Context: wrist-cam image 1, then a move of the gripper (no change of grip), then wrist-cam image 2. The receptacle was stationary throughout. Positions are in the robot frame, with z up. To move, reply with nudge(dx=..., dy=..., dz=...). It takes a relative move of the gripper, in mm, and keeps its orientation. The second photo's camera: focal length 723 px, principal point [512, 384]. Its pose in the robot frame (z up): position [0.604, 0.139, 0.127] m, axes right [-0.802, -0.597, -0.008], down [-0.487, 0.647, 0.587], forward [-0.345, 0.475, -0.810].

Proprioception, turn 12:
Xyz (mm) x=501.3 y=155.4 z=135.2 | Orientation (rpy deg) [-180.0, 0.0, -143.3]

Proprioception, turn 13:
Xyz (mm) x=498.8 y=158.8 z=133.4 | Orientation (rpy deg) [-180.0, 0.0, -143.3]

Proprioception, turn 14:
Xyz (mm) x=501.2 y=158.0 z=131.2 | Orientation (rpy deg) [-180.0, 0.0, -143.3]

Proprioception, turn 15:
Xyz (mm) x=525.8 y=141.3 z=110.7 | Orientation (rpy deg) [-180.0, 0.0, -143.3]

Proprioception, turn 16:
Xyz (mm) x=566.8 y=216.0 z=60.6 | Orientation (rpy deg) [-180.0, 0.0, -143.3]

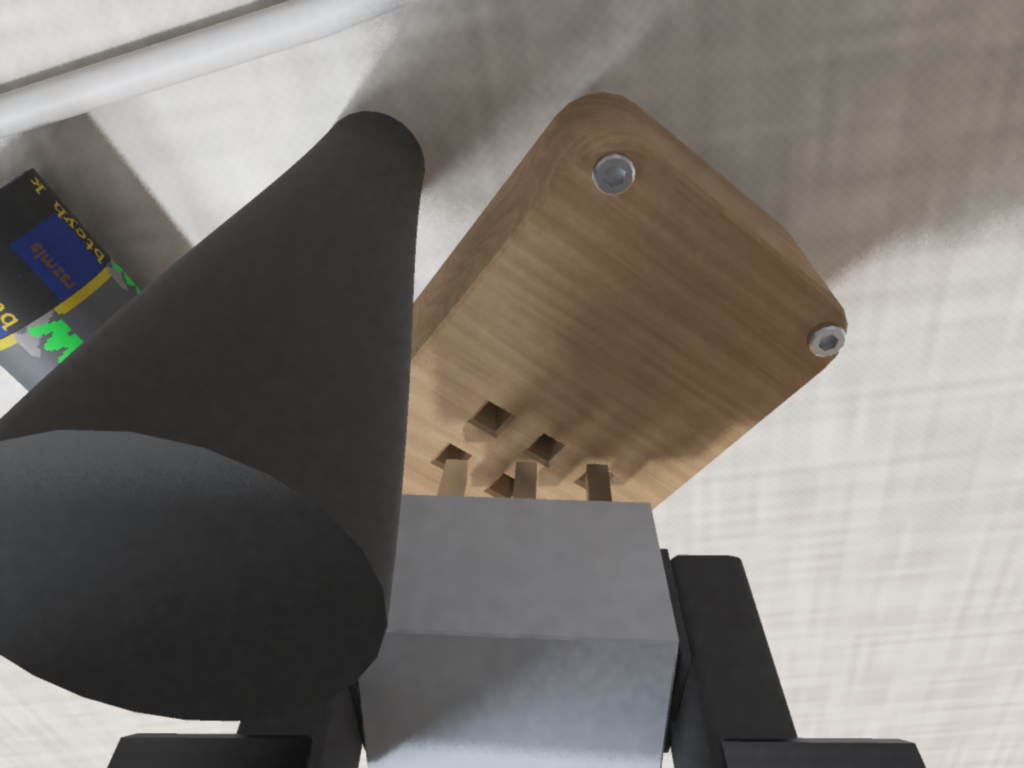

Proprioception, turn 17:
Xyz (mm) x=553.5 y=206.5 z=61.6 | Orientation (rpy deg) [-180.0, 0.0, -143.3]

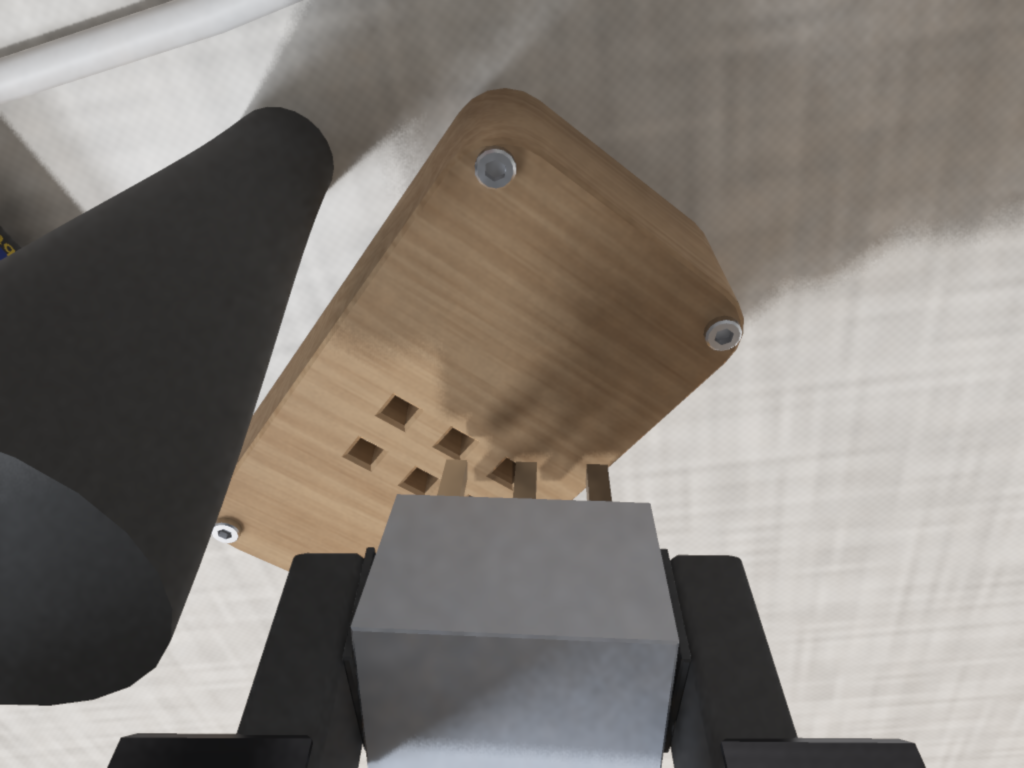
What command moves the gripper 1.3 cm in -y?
nudge(dx=0.0, dy=-13.0, dz=0.0)
